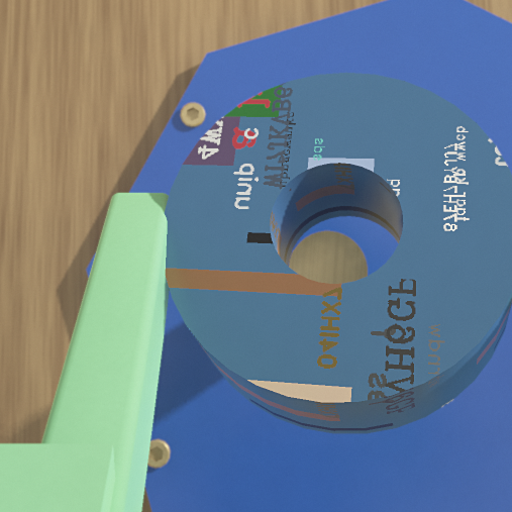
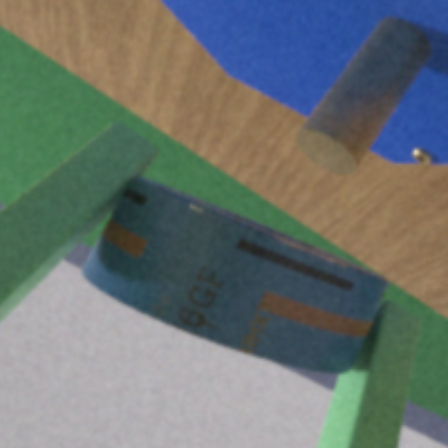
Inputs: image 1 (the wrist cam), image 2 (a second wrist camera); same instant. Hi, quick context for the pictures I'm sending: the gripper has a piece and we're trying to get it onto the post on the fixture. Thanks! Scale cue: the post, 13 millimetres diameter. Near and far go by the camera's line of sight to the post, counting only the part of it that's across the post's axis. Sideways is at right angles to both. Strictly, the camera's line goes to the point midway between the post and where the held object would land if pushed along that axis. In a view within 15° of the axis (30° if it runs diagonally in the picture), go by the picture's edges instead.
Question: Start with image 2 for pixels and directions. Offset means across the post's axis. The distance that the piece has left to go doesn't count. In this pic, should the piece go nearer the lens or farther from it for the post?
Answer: Farther

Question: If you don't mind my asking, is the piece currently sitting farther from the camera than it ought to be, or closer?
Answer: closer

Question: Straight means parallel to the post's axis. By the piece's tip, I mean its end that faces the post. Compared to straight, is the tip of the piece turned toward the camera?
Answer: Yes

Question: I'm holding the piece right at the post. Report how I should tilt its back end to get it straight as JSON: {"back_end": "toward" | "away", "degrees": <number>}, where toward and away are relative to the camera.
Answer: {"back_end": "toward", "degrees": 20}

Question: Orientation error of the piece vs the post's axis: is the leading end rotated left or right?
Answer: left

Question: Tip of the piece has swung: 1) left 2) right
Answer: 1

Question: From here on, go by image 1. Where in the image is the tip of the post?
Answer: [328, 270]

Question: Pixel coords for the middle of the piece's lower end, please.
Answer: [346, 269]

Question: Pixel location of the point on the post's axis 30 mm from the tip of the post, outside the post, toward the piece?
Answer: [351, 257]

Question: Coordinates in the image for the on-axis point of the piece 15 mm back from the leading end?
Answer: [336, 225]

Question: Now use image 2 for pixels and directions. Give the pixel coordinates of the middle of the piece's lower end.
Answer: [268, 229]

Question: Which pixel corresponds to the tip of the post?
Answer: [325, 152]

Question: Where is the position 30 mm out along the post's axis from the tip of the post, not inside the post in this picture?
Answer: [232, 286]

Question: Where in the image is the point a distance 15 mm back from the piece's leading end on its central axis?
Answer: [228, 311]

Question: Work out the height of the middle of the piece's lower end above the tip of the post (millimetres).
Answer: 18.8 mm

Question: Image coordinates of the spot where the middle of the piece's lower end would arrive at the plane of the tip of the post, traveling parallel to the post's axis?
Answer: [324, 149]

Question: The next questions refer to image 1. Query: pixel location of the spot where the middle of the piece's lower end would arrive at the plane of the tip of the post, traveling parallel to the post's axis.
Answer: [332, 276]
